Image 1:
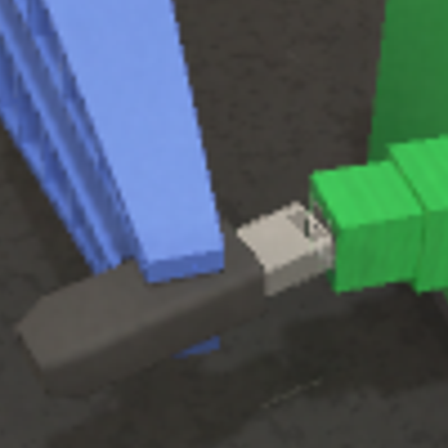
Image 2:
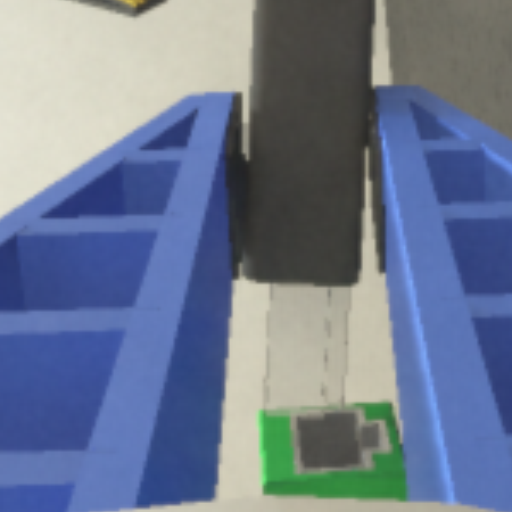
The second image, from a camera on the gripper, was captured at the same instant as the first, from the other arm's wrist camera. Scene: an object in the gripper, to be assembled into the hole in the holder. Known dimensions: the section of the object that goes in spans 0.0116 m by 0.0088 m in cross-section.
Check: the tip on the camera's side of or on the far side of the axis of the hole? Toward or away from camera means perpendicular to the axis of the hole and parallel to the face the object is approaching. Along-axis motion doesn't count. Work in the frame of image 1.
Camera's side

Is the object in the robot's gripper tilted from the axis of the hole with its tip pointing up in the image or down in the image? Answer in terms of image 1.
Up

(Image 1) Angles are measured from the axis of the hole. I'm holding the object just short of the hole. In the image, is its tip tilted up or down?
Up

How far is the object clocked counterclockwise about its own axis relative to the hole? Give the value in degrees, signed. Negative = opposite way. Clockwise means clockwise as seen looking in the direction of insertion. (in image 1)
-3

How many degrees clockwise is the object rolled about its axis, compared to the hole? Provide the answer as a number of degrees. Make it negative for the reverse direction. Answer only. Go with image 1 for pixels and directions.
3

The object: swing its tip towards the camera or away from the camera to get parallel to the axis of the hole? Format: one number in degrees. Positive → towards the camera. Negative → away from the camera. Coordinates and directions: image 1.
6

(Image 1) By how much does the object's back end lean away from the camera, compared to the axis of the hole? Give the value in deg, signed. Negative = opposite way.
-6
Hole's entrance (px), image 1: x=322, y=233
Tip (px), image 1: x=317, y=234
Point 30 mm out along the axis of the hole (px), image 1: x=166, y=261
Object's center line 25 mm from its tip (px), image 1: x=196, y=287
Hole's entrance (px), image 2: x=330, y=439
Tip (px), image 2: x=294, y=402
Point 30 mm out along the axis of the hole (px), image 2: x=320, y=187
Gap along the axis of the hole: 2.7 mm
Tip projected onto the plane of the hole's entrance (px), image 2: x=295, y=423
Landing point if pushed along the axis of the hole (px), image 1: x=331, y=231
